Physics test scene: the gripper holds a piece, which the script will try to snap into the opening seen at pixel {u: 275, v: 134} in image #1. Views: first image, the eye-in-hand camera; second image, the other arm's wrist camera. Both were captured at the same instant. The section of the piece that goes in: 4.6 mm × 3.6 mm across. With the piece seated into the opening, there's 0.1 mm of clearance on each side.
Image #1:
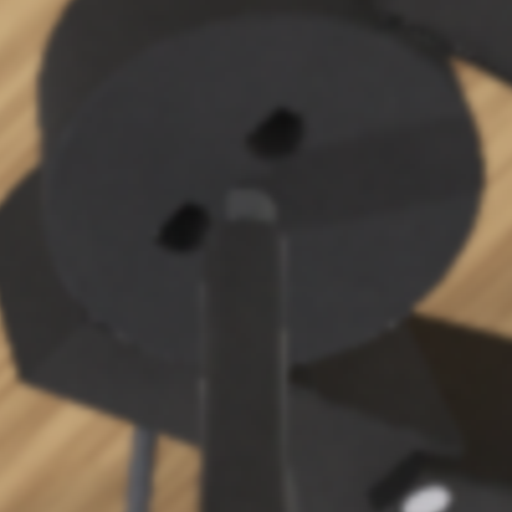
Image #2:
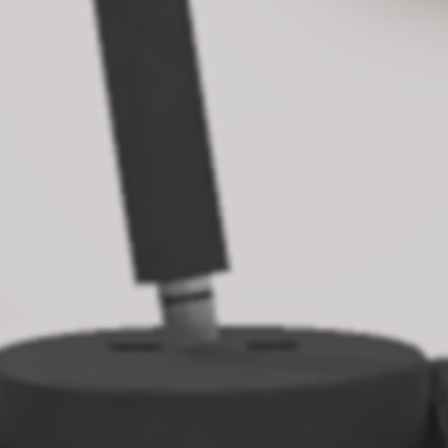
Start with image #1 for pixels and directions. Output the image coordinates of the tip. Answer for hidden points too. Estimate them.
(244, 208)

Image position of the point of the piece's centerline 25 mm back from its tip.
(244, 454)

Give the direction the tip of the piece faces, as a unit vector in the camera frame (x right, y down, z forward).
[0.00, -0.63, 0.77]

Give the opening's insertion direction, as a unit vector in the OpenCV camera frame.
[-0.13, -0.56, 0.82]

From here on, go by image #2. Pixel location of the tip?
(193, 343)

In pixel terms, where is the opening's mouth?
(274, 345)

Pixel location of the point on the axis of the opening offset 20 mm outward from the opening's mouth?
(272, 102)

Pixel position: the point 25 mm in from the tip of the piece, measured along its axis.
(146, 38)

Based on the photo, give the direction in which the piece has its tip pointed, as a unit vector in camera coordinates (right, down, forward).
[0.15, 0.99, -0.07]

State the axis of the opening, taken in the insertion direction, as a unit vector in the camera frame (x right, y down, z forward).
[0.01, 1.00, -0.03]

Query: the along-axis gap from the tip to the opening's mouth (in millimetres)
0.5 mm

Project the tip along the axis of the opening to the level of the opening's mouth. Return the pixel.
(193, 350)

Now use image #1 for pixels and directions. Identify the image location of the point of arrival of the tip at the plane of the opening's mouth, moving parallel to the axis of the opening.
(244, 204)

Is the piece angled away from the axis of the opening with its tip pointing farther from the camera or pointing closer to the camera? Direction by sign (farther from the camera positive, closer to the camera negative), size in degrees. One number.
-3.3

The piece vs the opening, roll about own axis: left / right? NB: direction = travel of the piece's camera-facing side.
left

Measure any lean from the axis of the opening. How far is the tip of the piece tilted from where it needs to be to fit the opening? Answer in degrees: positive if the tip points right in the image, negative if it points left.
+7.9°

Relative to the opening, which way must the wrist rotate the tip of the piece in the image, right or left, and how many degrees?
Left, 7.9 degrees

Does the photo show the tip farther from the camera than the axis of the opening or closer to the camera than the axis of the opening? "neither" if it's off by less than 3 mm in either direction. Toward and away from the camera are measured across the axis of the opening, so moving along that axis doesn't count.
farther

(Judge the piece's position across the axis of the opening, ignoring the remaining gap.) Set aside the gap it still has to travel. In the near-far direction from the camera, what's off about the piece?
It's too far from the camera.
